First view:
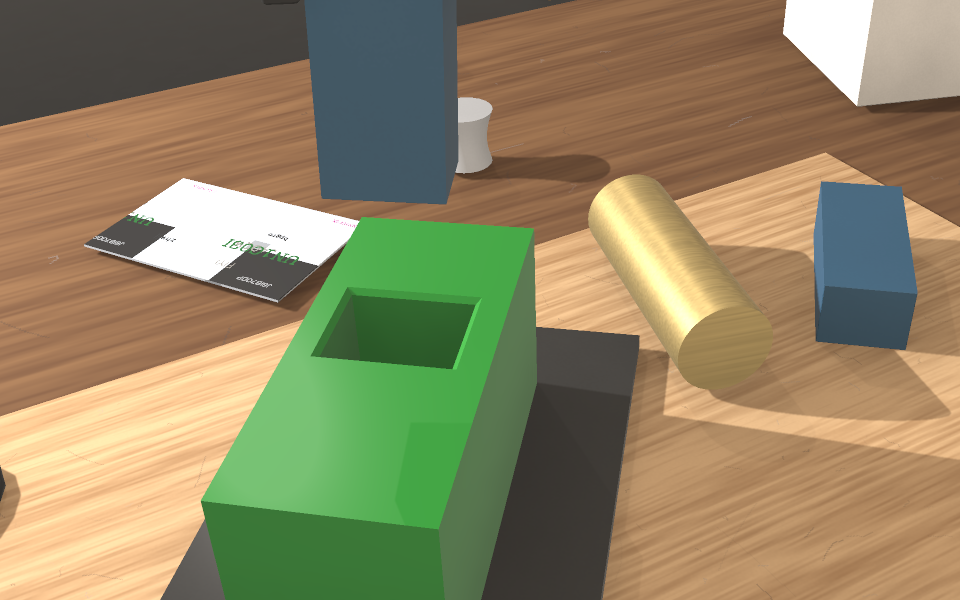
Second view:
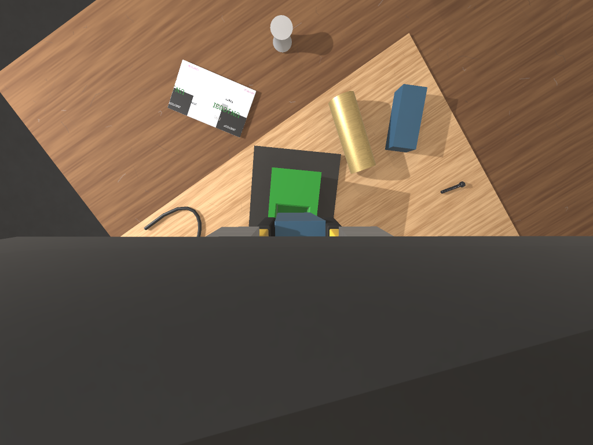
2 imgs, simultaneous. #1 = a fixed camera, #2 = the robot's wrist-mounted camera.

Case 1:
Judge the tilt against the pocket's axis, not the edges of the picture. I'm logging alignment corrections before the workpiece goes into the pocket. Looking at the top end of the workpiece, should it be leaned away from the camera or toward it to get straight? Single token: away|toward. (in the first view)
toward

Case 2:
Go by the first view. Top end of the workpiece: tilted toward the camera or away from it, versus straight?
Away

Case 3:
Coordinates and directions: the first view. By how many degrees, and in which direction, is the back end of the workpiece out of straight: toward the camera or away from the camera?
2°, away from the camera

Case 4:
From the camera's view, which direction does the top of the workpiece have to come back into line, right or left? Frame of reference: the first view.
Left

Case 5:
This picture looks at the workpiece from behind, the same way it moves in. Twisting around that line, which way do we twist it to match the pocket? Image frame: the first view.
Clockwise.

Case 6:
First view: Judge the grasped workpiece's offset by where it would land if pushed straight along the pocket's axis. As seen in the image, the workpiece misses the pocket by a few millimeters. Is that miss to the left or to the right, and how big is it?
To the right, 1.7 mm
